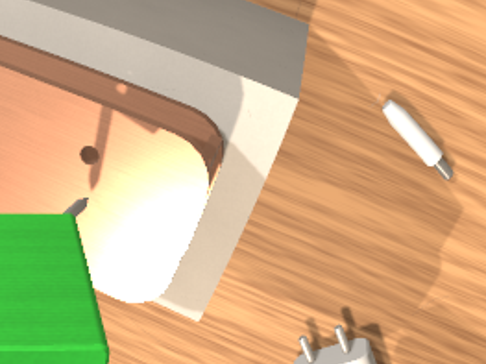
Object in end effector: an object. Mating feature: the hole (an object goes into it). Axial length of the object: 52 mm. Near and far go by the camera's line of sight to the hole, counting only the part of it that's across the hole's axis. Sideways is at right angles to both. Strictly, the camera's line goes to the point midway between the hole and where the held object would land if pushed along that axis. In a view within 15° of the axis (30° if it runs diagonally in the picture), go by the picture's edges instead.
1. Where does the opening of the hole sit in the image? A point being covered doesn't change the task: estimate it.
(89, 155)
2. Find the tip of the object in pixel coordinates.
(87, 198)
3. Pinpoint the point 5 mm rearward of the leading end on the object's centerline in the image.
(79, 205)
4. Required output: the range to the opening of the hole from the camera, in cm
14.2 cm
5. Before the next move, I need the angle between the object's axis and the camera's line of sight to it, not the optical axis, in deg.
30
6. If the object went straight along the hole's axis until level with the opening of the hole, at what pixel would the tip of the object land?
(90, 195)
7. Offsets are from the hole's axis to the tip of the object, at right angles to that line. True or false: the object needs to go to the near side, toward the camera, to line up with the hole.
True
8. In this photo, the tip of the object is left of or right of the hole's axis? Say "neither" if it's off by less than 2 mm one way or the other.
Right
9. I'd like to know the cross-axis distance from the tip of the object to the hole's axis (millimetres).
10.1
